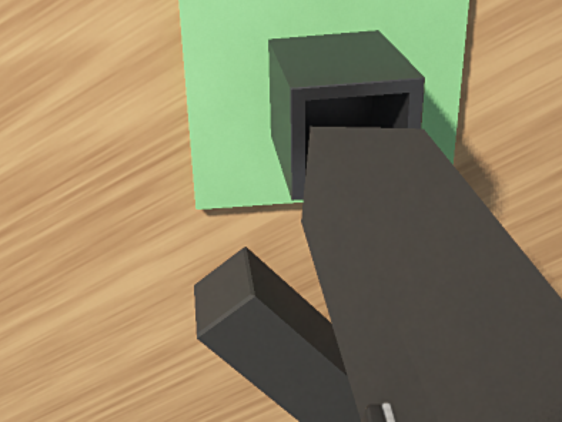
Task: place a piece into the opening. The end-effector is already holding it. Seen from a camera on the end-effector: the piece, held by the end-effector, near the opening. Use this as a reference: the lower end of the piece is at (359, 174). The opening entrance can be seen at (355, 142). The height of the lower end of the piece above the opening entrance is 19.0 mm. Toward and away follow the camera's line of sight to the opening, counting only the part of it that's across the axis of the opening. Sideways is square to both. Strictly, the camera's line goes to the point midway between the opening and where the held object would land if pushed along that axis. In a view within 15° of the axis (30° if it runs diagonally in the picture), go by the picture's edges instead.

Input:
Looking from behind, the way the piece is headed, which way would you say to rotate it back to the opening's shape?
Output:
Counterclockwise.
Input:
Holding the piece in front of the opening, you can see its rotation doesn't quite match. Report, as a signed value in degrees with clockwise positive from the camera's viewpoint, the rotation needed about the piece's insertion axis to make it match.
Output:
-6 degrees
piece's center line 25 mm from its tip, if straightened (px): (384, 222)
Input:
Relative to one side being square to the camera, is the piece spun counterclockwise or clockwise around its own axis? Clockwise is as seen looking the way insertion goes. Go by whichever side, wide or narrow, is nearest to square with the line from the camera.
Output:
clockwise
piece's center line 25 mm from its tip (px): (382, 220)
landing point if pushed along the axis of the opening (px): (343, 145)
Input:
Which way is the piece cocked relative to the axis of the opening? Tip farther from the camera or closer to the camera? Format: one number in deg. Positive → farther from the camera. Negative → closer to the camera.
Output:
+2
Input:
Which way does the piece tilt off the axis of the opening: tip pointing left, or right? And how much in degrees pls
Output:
0°
